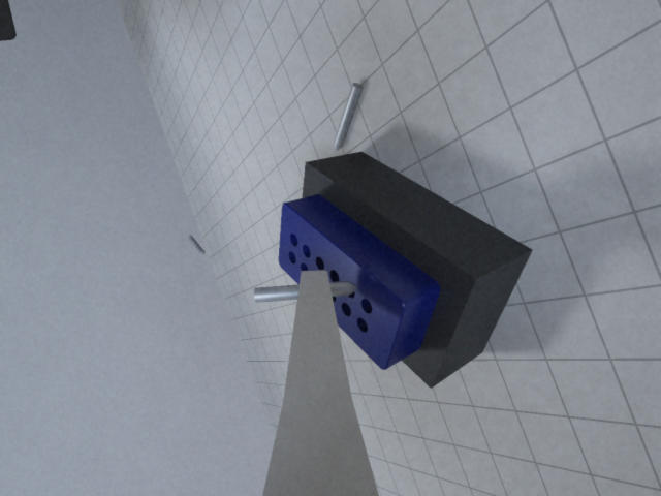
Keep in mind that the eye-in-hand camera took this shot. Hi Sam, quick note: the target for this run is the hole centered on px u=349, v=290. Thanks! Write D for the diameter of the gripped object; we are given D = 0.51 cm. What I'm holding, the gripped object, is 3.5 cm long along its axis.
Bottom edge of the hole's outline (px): [353, 298]
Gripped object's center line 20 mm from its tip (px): [298, 291]
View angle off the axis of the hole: 56°
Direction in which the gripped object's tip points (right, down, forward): [0.99, -0.07, 0.08]
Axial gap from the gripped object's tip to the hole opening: 2 mm
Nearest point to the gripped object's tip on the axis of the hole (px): [346, 292]
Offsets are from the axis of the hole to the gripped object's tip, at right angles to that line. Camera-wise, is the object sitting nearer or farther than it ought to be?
nearer
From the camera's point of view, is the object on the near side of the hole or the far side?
The near side.
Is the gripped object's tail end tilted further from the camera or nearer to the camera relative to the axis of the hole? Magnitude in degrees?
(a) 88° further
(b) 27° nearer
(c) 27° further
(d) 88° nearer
c
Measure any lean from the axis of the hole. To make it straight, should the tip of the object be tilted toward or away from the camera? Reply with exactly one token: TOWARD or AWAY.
AWAY
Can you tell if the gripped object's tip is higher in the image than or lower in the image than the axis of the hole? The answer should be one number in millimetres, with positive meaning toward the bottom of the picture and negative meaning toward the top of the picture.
0
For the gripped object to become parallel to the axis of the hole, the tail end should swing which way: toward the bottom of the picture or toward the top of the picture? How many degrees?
18° down
